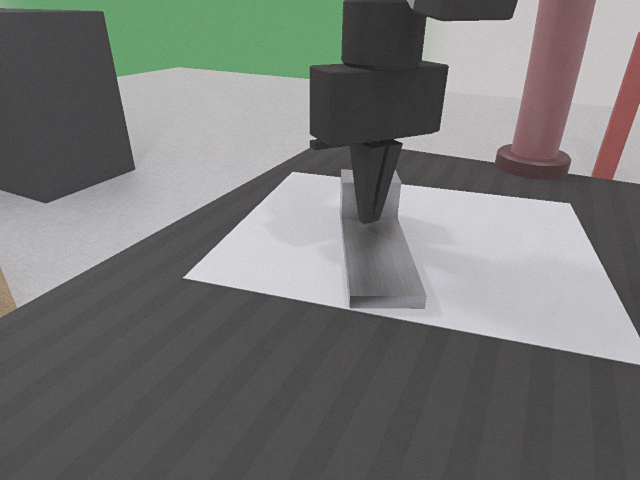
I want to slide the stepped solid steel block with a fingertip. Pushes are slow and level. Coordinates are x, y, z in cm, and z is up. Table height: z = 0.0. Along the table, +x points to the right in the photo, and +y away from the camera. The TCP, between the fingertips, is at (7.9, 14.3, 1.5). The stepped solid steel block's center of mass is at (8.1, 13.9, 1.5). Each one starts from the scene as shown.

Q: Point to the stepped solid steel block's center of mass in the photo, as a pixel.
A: (372, 223)

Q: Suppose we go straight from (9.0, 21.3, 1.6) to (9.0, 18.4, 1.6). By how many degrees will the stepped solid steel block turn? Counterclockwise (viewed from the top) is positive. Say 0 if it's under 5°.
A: 0

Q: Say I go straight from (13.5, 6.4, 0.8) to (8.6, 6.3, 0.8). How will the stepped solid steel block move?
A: It slides, and turns clockwise by about 15° (seen from above).

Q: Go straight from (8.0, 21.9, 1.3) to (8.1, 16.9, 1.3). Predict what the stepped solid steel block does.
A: It slides along with almost no turn.
